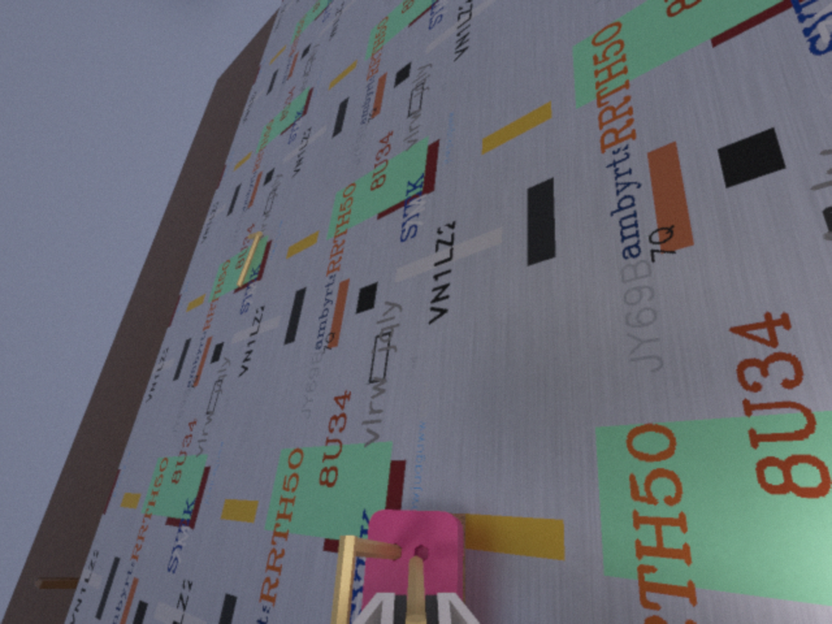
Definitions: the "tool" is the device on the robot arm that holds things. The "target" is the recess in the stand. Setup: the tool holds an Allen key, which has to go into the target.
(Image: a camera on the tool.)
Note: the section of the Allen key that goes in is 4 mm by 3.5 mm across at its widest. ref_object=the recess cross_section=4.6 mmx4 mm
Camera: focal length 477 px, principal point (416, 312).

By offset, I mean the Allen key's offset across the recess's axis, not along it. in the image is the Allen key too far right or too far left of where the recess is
too far right
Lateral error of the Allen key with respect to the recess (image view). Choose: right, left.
Right
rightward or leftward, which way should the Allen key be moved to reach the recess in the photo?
leftward
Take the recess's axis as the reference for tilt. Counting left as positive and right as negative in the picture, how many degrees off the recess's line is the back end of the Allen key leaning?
-13°
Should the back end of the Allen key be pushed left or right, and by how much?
Left, 13°
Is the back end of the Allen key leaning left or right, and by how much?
Right, 13°
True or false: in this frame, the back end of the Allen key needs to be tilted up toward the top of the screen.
True
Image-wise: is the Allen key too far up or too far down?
Too far down
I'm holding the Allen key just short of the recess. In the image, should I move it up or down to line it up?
up
